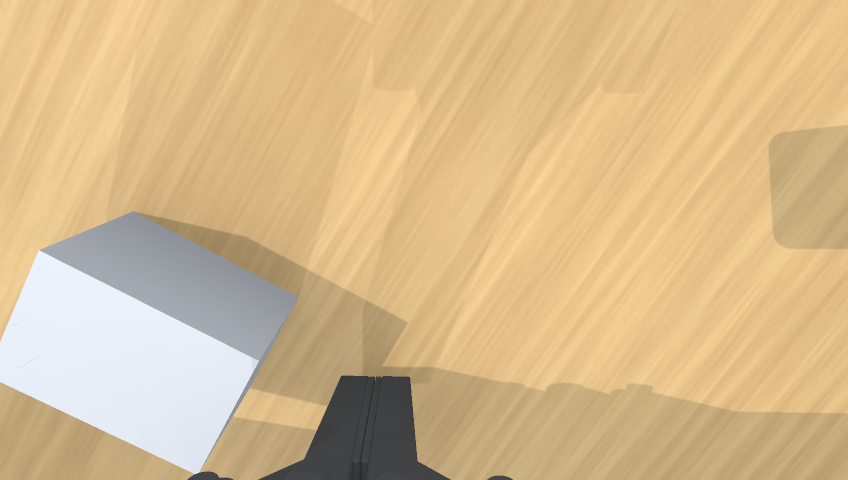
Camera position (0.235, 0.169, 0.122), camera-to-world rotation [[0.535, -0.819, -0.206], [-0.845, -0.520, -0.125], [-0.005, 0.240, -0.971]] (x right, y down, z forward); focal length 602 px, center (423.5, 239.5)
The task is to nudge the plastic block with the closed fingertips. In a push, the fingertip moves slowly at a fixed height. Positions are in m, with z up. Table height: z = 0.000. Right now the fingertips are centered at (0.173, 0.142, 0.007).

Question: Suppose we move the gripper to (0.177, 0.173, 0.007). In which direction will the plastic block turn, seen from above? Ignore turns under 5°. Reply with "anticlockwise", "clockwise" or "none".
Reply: anticlockwise
